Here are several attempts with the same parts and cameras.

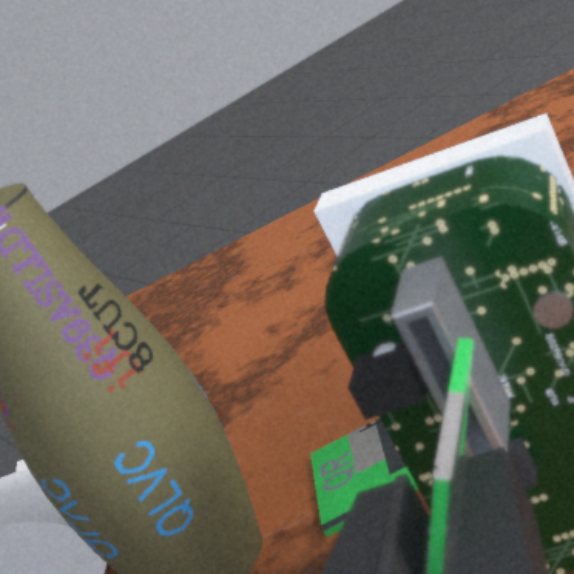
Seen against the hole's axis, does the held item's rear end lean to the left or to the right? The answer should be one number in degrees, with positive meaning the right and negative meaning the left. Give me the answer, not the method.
-1
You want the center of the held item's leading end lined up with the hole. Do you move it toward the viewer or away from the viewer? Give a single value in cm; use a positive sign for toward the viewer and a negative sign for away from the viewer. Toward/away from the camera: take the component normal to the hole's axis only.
0.3
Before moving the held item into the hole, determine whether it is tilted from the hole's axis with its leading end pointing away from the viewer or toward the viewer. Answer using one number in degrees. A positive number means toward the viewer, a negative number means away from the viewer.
-3
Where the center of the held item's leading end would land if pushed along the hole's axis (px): (460, 406)
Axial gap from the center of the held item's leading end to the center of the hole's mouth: 0.1 cm

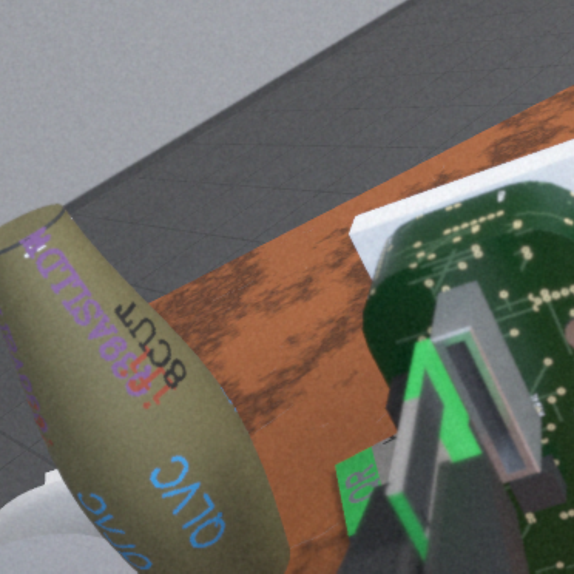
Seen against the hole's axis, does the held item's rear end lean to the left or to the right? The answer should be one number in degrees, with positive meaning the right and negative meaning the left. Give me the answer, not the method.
0
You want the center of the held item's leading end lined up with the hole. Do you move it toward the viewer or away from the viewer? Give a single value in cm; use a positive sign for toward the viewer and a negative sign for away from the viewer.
-0.3
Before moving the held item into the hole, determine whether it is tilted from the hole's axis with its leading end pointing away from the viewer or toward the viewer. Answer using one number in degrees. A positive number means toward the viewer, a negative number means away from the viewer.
0
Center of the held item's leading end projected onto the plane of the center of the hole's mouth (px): (457, 391)
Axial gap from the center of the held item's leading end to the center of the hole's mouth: 0.3 cm

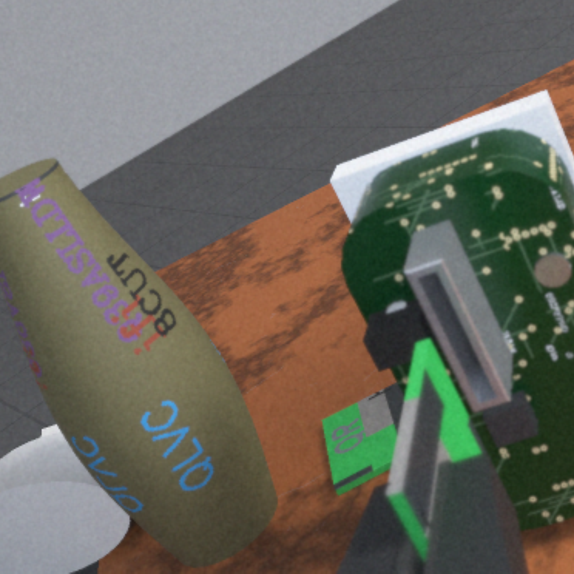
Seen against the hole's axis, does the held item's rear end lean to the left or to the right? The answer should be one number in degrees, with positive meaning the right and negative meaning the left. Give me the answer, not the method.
0
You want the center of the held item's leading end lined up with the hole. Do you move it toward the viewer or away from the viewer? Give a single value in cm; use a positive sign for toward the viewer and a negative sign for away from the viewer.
0.2
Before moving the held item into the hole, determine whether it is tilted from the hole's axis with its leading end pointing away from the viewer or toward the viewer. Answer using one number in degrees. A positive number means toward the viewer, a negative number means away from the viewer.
0
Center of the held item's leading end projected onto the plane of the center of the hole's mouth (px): (462, 349)
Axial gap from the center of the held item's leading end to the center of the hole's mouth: 1.5 cm

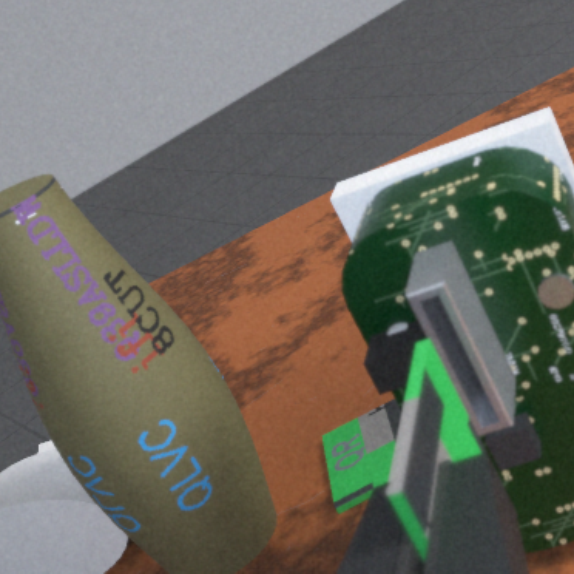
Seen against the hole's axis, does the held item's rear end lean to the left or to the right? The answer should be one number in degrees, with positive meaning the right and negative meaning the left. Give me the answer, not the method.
0
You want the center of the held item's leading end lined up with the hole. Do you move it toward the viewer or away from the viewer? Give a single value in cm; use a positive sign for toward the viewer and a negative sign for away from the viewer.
0.0
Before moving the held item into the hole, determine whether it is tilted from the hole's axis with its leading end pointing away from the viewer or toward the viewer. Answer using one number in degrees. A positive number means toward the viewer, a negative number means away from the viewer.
0
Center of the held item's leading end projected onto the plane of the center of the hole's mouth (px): (460, 363)
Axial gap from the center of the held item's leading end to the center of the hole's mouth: 1.1 cm

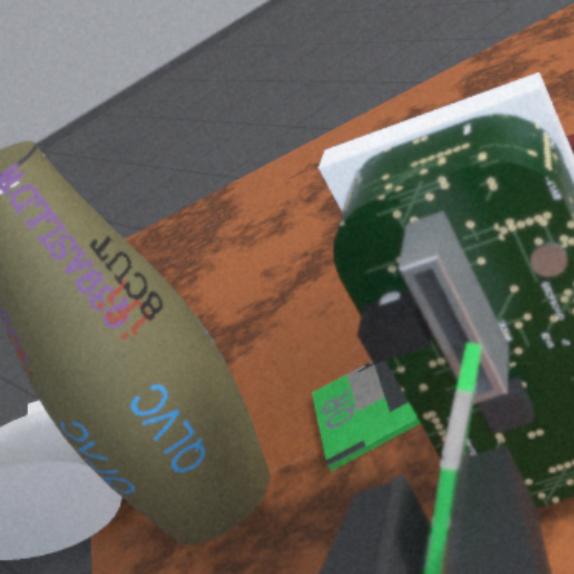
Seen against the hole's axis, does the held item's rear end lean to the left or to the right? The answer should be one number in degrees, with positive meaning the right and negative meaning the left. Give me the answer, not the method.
-4
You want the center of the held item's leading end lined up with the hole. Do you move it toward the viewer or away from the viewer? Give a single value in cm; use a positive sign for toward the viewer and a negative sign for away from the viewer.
0.5
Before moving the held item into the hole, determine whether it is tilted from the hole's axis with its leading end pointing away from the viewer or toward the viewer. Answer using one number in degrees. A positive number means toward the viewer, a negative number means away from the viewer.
-10
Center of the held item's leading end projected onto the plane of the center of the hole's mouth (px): (467, 359)
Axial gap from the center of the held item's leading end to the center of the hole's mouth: 1.4 cm
